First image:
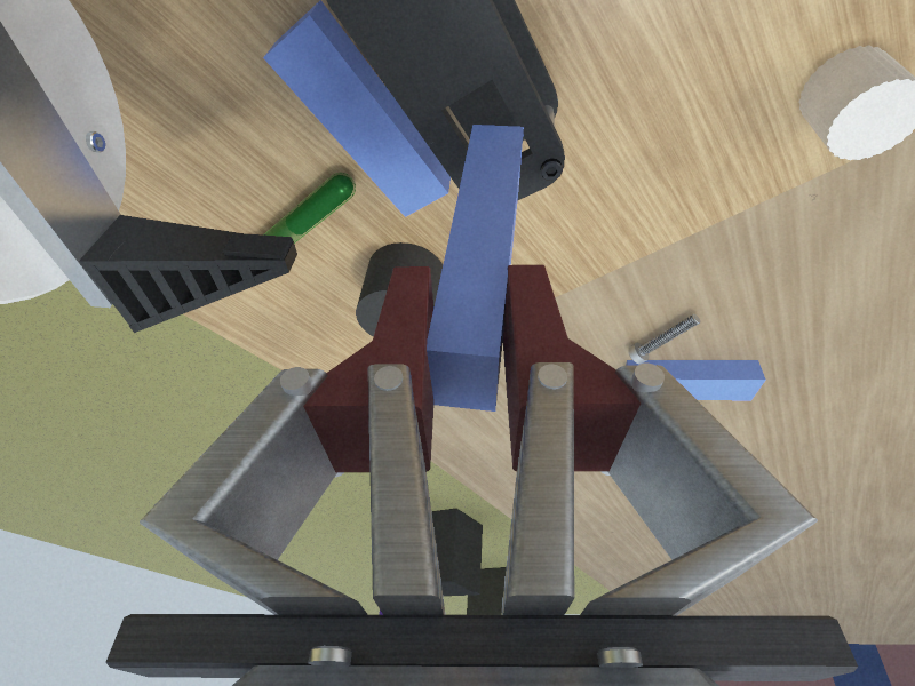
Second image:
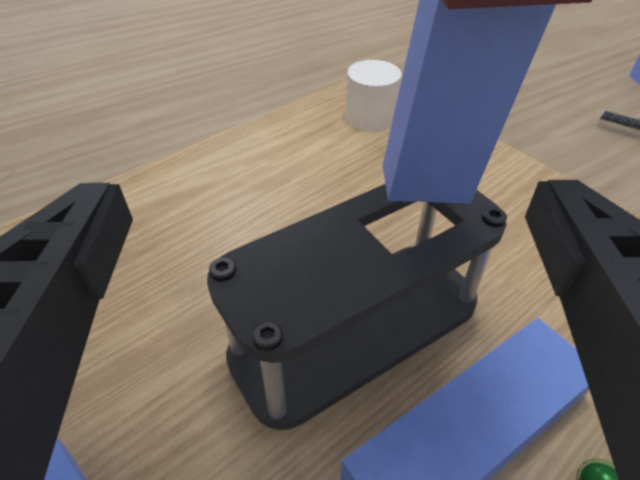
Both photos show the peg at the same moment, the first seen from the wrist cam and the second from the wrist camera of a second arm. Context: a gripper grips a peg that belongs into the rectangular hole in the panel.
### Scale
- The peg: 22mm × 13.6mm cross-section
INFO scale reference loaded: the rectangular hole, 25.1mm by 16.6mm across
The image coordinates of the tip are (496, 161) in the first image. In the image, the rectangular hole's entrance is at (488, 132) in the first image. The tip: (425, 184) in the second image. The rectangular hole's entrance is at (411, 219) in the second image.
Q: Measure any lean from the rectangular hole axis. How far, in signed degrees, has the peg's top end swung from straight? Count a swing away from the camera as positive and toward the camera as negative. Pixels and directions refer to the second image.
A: -3°
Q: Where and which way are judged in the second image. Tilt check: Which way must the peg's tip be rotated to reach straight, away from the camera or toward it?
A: The tip must be rotated 3° toward the camera.
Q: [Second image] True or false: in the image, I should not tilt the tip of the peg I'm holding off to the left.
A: True
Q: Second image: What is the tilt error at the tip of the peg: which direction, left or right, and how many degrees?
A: Left, 5°
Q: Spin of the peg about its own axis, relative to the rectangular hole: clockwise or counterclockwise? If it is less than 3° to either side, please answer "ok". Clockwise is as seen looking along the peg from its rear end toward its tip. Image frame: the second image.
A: Clockwise
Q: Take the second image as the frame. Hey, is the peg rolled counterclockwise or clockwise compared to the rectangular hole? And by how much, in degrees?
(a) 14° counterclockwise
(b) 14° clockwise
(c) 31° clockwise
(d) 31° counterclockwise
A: c
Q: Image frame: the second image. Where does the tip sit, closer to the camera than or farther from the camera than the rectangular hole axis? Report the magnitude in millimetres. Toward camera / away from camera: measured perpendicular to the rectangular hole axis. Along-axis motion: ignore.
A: 4 mm farther
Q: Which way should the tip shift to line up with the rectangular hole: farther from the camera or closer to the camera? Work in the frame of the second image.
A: Closer
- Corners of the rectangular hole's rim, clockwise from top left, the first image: (441, 110), (492, 79), (532, 153), (485, 177)
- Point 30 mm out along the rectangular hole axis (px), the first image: (484, 192)
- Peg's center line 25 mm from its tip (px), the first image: (487, 221)
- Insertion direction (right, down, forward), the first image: [0.07, -0.78, 0.62]
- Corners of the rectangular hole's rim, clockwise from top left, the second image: (357, 219), (425, 188), (464, 220), (394, 256)
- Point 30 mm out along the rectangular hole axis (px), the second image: (427, 128)
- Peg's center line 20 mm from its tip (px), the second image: (444, 122)
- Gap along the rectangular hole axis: 10 mm
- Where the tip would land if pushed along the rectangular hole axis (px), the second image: (419, 212)
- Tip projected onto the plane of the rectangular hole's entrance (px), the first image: (497, 142)
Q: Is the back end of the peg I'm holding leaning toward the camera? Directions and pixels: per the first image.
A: No.
